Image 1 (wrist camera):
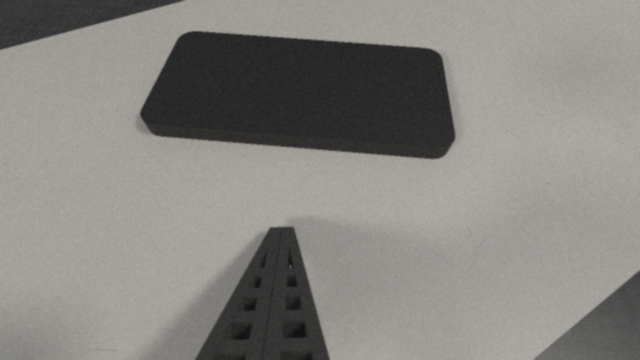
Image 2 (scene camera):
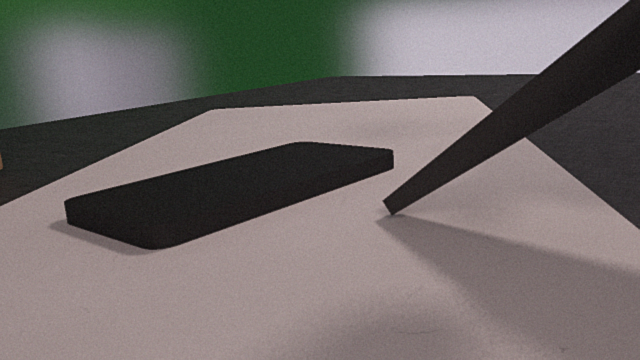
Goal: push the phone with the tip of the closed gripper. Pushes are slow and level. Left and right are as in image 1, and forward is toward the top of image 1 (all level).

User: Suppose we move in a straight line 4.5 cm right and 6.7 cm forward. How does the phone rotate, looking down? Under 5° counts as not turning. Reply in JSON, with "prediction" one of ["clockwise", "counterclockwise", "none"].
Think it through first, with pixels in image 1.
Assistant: The push goes from (282, 234) to (385, 102).
In image 1, it goes mostly up.
The center of mass is at (302, 88).
The push's line passes right of the center of mass.
Pushing up, right of the center of mass, turns it counterclockwise.
Answer: {"prediction": "counterclockwise"}

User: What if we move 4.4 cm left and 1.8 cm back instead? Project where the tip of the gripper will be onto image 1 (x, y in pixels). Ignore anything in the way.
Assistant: (145, 284)

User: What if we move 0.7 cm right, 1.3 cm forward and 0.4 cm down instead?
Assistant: (303, 206)

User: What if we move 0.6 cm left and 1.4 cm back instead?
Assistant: (263, 274)

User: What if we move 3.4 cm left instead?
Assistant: (188, 233)
